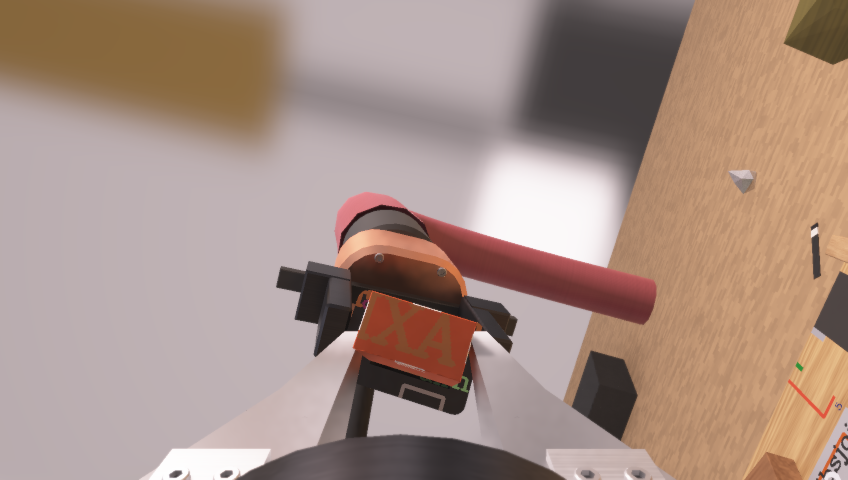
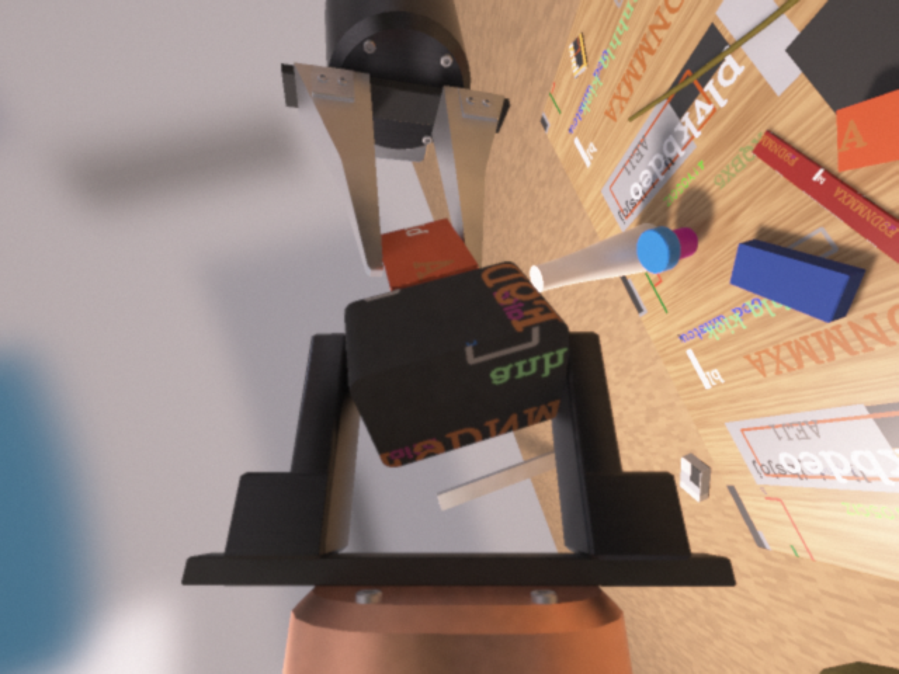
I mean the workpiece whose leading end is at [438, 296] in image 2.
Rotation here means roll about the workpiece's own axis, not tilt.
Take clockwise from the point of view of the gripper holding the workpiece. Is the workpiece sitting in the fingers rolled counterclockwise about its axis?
No
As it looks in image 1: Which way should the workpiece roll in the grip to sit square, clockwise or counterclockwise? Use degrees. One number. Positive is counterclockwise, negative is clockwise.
+17.1
